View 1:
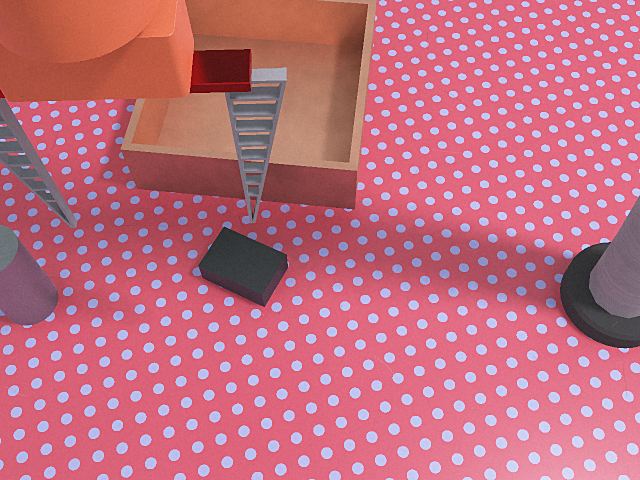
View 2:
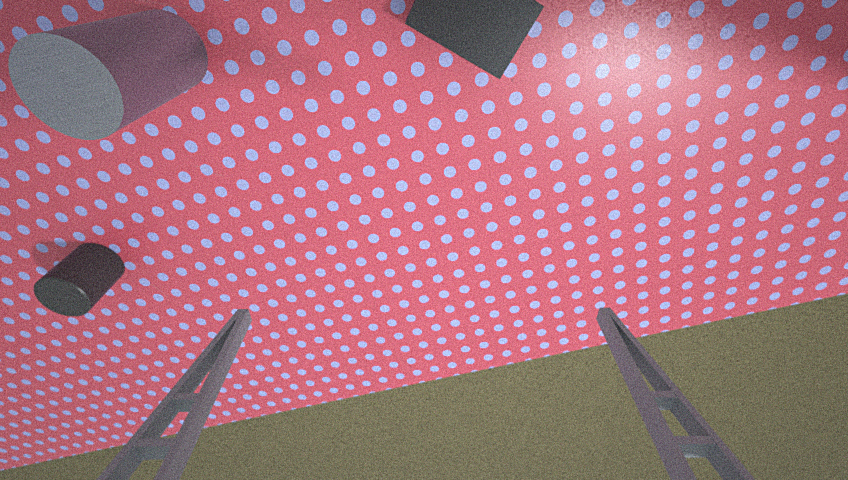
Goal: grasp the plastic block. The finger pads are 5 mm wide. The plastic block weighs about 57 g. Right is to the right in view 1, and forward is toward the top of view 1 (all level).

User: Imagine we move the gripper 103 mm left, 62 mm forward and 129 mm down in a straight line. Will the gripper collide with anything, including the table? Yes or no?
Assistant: Yes
